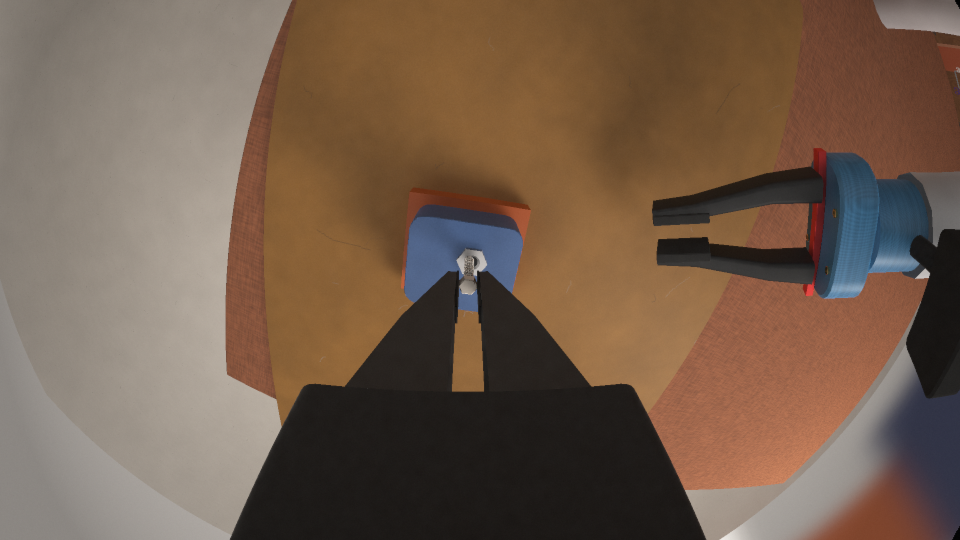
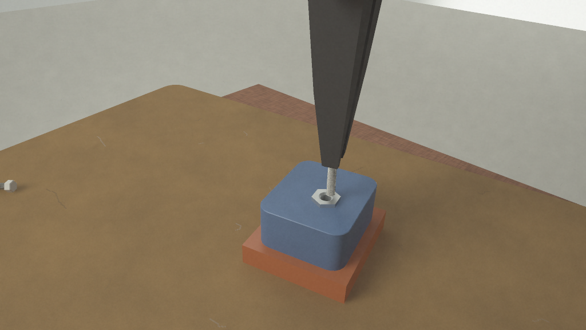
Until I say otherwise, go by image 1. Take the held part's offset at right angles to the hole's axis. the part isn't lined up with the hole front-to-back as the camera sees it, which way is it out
forward, toward the camera
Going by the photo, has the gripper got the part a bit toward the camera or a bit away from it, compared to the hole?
A bit toward the camera, 2 mm.
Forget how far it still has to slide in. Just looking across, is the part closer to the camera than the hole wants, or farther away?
closer
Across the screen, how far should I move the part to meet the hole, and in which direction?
1 mm to the right
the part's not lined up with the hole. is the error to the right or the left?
to the left
